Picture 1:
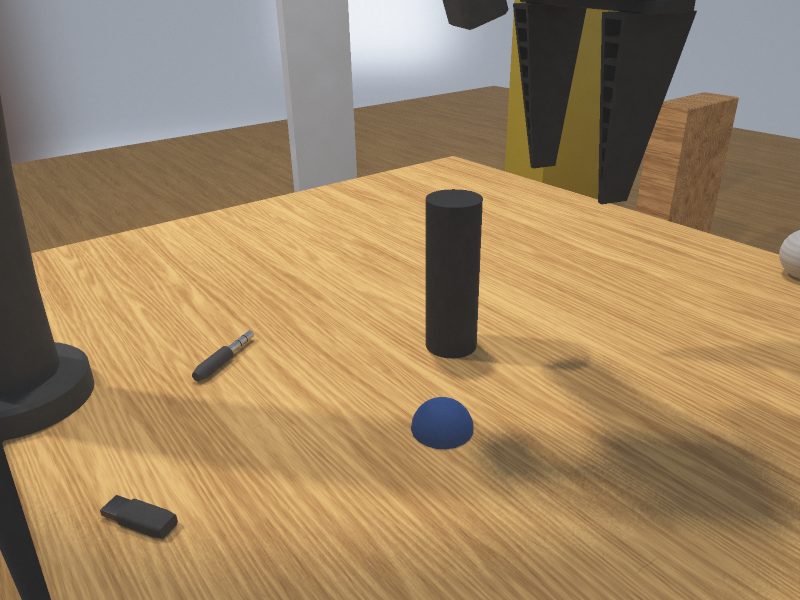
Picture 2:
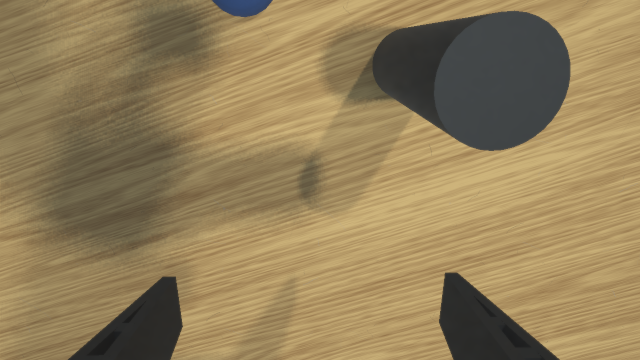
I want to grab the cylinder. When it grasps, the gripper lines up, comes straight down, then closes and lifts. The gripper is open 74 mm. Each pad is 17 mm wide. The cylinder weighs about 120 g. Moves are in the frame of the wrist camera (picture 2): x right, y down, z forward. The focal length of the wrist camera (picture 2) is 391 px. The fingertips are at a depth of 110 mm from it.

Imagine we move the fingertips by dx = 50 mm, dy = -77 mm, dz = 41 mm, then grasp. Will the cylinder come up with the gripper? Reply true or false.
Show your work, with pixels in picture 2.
Open fingertips: (346, 68) and (536, 67)
Their height above the table: 74 mm
Way in: clear.
The fingers overlap it by 43 mm from their tips.
Width at the pads: 39 mm
Once gripped, the pads press on it head-on.
Weight: about 120 g
Center of mass: (438, 71), 2 mm horizontally from the middle of where it's gripped
The pads can hold that.
Answer: true

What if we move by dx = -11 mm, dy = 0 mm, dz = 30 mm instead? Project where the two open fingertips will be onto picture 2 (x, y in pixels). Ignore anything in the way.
(179, 276) and (386, 273)
